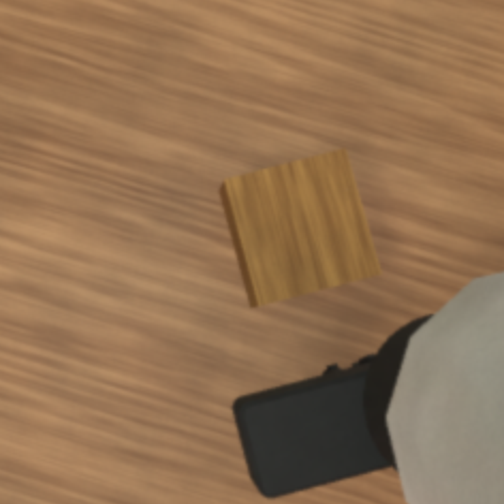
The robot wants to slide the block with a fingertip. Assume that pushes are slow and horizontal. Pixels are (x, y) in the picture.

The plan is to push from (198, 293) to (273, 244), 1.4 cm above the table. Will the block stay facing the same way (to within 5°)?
Yes
